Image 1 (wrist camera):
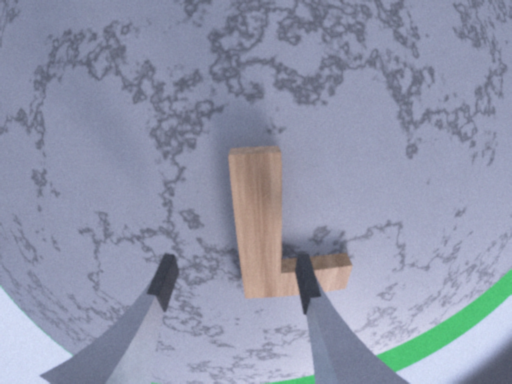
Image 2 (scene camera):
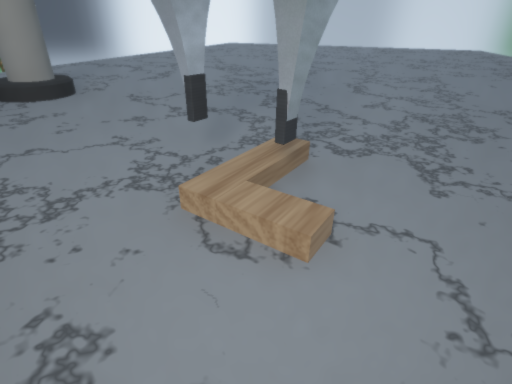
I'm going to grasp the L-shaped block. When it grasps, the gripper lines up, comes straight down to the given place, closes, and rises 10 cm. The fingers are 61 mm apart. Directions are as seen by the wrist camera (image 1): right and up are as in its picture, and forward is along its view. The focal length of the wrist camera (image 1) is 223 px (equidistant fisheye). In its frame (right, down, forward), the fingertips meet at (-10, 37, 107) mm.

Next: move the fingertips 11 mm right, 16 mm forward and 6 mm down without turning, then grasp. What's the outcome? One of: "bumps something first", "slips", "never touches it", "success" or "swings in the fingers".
never touches it

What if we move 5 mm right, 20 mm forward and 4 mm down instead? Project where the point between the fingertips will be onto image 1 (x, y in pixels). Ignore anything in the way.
(247, 261)

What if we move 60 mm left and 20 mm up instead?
(128, 221)
